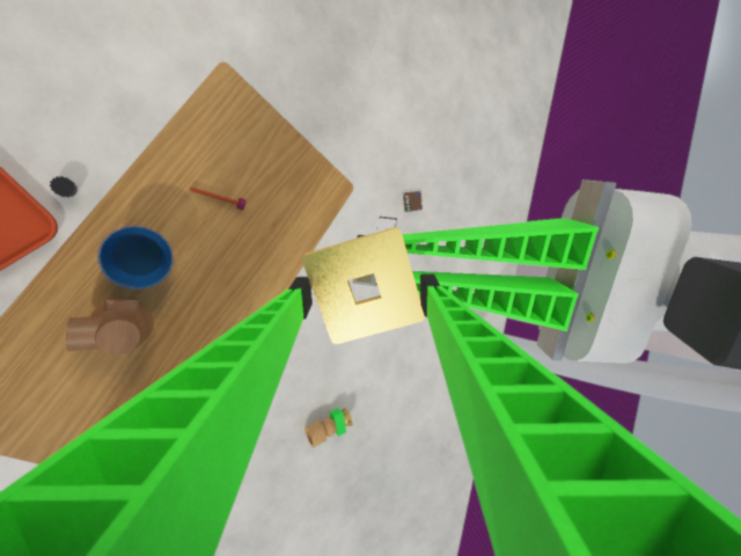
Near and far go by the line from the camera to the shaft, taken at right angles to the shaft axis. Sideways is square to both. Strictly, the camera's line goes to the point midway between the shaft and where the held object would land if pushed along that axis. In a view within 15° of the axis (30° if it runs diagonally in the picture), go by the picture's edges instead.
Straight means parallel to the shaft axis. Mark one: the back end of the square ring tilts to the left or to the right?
right

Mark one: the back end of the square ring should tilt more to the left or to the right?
left

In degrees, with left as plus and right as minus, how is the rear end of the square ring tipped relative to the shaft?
-6°

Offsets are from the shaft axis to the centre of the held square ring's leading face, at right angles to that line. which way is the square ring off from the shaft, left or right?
right

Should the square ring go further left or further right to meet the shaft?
left

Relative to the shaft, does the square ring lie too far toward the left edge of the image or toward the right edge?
It lies too far toward the right edge.

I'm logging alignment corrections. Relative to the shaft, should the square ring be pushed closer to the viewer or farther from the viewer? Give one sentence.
It should be pushed closer to the viewer.

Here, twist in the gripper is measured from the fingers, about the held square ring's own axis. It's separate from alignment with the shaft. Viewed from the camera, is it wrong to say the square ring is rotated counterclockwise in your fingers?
No

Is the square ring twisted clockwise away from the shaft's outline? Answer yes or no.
No

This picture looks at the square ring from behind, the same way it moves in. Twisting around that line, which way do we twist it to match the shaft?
Clockwise.

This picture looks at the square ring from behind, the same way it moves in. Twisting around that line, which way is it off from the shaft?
Counterclockwise.
